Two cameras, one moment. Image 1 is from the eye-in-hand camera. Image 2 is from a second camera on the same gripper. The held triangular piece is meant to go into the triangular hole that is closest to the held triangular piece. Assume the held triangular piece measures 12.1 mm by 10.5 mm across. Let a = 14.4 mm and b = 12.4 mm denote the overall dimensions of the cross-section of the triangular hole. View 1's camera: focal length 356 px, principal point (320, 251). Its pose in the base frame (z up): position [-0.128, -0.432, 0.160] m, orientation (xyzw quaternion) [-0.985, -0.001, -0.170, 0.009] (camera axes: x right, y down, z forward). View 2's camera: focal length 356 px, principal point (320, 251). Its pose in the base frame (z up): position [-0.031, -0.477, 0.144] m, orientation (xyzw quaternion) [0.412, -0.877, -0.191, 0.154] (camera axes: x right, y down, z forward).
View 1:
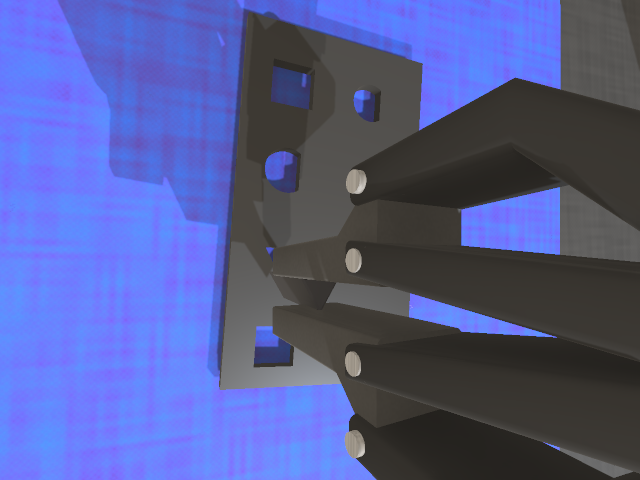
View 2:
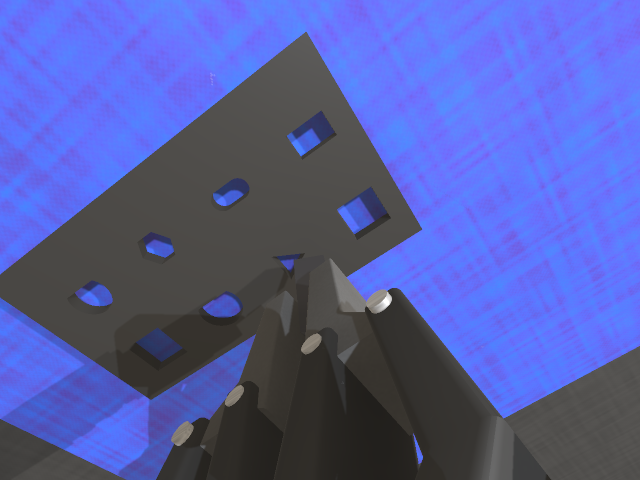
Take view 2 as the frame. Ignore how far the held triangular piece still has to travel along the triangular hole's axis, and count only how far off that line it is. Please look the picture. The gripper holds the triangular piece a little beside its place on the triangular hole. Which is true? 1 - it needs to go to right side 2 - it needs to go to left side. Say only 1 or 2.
2

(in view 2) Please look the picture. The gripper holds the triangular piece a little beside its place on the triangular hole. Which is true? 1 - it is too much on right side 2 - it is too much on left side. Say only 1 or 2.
1

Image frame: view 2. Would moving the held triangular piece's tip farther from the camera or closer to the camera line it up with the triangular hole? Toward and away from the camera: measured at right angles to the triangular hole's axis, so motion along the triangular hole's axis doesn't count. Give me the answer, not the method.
Farther

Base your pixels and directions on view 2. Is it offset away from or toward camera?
Toward
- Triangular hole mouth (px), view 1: (281, 257)
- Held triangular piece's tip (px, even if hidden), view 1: (283, 280)
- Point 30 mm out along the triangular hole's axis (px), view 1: (301, 257)
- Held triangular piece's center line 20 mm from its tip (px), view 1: (296, 283)
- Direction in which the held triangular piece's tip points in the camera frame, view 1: [-0.34, 0.02, 0.94]
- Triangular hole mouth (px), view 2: (289, 263)
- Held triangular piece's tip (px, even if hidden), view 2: (309, 263)
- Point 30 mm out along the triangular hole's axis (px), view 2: (292, 304)
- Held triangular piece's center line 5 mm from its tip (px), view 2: (310, 270)
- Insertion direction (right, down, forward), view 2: [-0.11, -0.46, 0.88]
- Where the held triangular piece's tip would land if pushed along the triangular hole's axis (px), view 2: (307, 253)
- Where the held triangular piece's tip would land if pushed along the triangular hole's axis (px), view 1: (278, 278)
